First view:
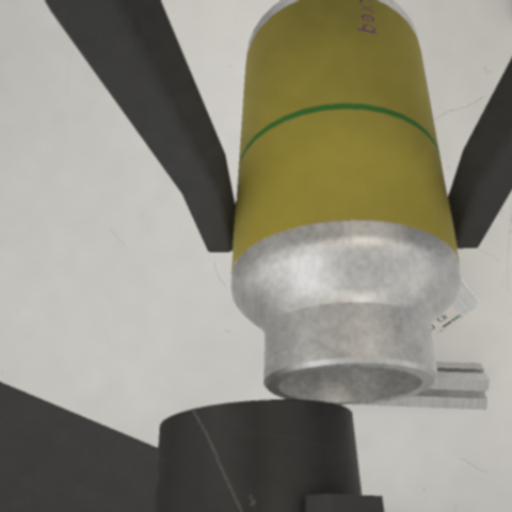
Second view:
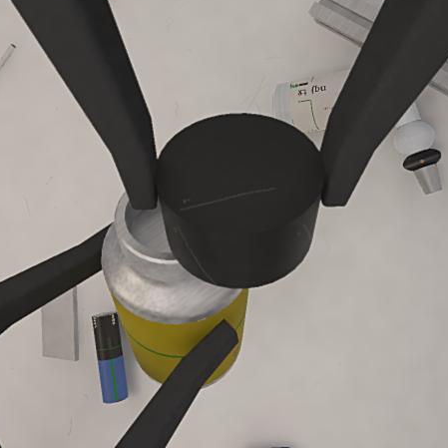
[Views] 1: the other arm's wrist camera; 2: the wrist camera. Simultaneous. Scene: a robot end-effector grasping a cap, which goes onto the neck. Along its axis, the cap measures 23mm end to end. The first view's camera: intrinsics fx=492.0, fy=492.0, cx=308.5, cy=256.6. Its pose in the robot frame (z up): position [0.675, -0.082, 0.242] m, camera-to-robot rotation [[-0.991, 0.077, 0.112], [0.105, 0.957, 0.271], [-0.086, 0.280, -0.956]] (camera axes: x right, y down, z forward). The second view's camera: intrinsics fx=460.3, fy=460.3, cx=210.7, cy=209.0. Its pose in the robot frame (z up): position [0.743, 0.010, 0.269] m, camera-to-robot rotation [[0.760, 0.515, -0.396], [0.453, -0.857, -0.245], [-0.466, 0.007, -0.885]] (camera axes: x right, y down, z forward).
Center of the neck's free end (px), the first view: (349, 386)
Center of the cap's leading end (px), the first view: (258, 421)
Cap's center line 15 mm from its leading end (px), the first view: (260, 499)
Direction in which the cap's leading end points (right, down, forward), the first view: [-0.08, -0.87, 0.48]
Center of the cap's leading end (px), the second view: (239, 225)
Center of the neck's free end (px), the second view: (173, 211)
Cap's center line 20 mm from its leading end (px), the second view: (238, 175)
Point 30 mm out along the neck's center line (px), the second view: (164, 138)
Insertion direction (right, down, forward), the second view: [0.00, 0.61, 0.79]
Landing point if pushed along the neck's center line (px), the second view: (238, 235)
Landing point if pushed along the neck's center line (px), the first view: (259, 397)
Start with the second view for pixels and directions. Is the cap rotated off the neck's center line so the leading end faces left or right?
Right
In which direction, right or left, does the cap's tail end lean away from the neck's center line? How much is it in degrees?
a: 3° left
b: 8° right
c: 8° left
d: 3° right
a
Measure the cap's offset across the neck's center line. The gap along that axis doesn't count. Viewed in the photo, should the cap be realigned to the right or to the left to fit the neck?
Left
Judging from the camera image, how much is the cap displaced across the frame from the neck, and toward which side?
18.9 mm toward the right
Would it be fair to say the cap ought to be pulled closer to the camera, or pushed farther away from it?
pushed
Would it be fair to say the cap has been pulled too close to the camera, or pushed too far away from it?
pulled
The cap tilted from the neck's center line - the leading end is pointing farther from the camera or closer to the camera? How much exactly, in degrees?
Closer, 3°
